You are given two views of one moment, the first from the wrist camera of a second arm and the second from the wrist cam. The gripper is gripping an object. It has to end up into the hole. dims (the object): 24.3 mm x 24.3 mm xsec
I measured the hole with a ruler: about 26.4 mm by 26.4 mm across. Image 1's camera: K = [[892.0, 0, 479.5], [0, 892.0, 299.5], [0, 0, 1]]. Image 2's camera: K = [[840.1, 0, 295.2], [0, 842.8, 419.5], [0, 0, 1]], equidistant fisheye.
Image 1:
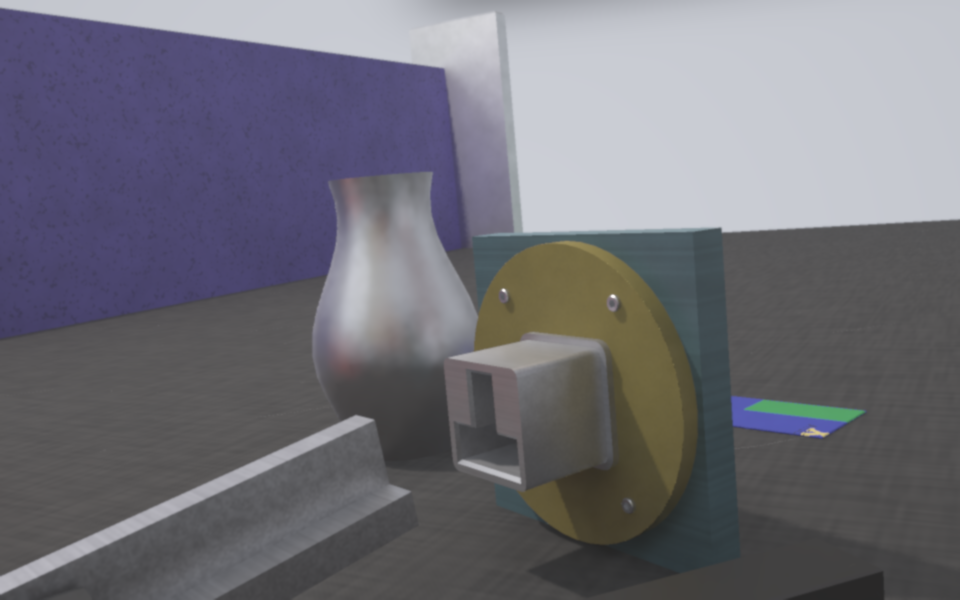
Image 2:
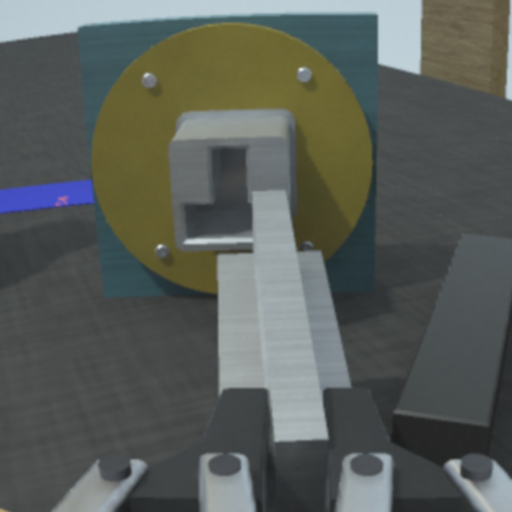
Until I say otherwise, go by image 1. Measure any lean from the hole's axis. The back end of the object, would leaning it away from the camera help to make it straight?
Yes
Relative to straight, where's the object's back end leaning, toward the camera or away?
It's leaning toward the camera.
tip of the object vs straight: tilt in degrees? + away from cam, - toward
+1.7°
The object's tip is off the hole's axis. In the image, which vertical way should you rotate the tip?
Down
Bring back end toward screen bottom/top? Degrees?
Toward screen top, 9.2°
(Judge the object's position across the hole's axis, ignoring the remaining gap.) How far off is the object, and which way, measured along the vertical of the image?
3.1 mm toward the bottom
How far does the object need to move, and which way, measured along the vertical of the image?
3.1 mm toward the top
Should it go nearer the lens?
No
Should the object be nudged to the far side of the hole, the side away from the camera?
Yes
